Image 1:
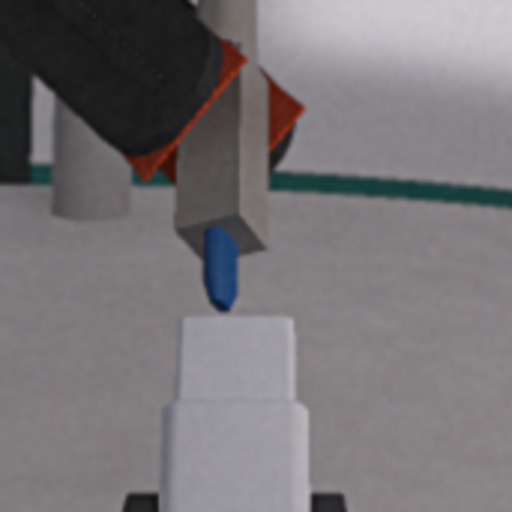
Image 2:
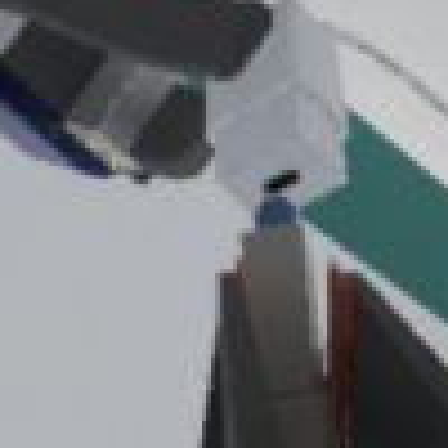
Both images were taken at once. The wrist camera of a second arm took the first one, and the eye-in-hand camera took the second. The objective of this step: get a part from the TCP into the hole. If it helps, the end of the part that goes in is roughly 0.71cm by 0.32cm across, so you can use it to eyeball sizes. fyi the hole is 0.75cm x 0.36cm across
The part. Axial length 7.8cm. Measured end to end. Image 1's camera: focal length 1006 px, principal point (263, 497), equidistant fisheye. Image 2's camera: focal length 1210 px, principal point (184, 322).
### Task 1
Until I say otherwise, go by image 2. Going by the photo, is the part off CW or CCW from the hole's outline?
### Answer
It's off 23° CW.
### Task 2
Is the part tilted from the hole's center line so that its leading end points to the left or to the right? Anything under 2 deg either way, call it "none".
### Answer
none
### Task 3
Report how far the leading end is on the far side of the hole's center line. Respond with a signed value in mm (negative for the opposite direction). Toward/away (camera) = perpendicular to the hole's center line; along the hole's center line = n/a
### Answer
-2.0
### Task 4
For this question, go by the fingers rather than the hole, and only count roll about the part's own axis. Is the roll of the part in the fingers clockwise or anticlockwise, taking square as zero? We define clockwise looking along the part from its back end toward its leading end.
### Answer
Anticlockwise
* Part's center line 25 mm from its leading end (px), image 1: (223, 160)
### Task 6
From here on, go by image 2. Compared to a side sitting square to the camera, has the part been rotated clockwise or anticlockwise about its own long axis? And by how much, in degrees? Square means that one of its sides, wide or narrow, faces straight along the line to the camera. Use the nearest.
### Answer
Can't tell exactly from this view: probably between 0 deg and 35 deg anticlockwise. I'd look again from closer, or from another side.
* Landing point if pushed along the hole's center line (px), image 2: (272, 174)
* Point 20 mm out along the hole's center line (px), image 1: (239, 224)
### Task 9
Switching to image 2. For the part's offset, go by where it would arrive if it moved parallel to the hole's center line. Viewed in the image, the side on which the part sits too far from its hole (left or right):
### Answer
Left
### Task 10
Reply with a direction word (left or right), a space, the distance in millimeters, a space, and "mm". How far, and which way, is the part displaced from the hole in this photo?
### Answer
left 1.4 mm
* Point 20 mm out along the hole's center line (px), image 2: (287, 267)
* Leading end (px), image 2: (274, 200)
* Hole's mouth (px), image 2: (281, 182)
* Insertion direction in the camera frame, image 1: [0.00, 0.94, -0.33]
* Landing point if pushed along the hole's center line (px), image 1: (218, 348)
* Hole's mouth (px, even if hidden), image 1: (237, 348)
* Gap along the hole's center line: 6.4 mm
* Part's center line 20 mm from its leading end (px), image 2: (280, 290)
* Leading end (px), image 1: (219, 306)
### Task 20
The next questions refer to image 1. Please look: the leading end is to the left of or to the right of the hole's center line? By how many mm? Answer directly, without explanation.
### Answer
2.4 mm left
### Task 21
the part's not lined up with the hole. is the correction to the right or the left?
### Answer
to the right
